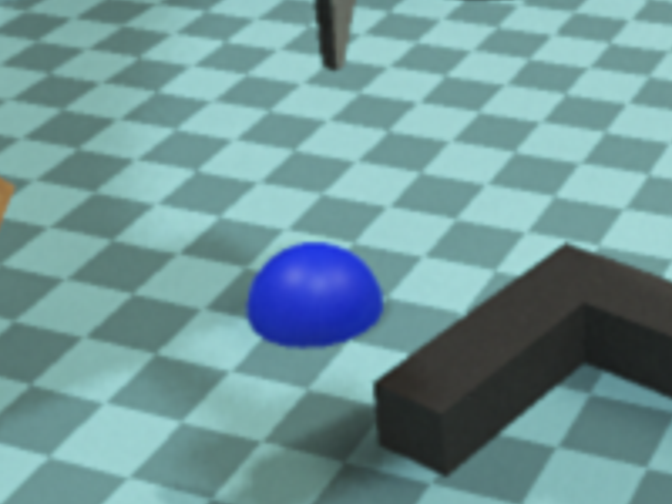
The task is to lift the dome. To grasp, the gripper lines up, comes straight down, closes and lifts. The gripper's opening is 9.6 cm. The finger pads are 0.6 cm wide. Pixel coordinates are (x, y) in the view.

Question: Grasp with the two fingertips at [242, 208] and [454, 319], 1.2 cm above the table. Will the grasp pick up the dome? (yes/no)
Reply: no
